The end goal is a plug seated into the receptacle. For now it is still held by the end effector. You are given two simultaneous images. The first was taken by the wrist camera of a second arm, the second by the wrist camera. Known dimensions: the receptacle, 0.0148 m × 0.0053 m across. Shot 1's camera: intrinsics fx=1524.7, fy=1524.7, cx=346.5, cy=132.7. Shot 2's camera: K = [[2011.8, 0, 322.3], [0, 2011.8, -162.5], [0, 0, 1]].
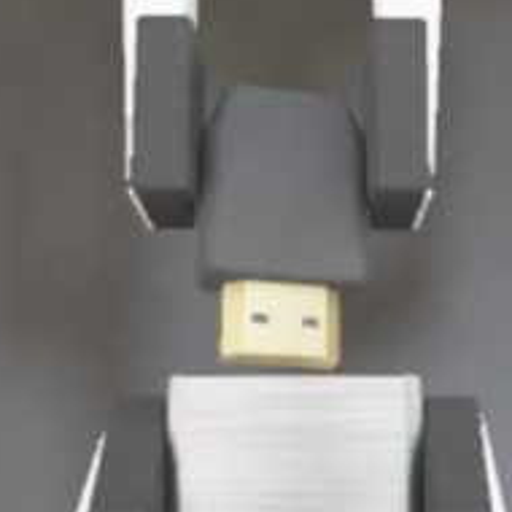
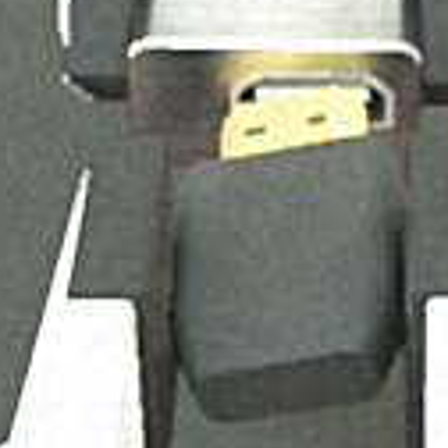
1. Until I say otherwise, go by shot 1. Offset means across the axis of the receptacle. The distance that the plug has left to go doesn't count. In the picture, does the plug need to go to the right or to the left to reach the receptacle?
It needs to go to the left.

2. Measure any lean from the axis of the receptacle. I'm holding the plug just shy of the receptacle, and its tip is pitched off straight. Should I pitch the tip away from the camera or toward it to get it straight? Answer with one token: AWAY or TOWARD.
AWAY
